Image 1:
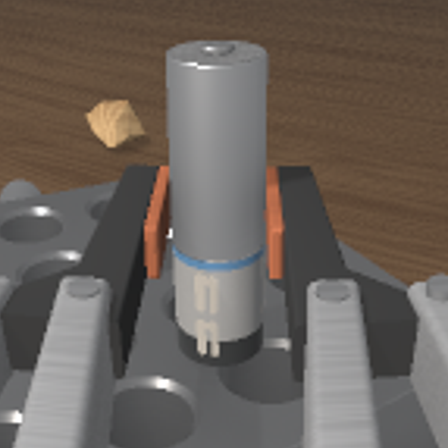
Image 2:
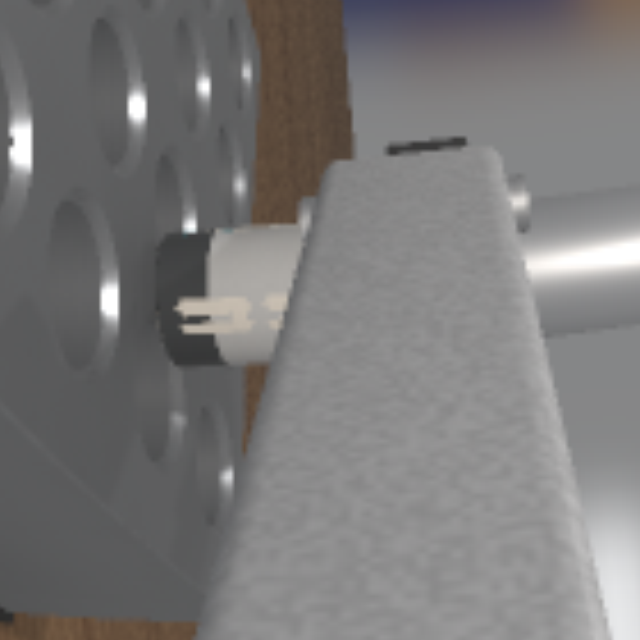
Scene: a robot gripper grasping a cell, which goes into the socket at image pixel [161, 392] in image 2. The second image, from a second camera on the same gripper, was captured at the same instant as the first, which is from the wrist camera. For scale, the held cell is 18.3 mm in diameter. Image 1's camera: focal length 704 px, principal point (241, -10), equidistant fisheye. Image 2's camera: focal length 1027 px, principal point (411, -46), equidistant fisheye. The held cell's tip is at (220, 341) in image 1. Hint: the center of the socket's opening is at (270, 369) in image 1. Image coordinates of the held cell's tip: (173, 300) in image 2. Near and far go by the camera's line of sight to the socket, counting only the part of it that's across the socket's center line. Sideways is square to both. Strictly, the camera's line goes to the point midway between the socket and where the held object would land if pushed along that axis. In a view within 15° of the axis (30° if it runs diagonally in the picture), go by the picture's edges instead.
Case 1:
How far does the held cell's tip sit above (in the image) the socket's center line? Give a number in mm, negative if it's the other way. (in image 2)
12.4
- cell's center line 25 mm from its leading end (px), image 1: (218, 244)
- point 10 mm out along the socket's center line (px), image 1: (272, 333)
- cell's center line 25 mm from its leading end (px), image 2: (360, 287)
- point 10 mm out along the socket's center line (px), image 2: (234, 389)
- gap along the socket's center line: 2.7 mm
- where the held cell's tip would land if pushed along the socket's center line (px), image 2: (154, 300)
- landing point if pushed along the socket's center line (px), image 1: (220, 350)
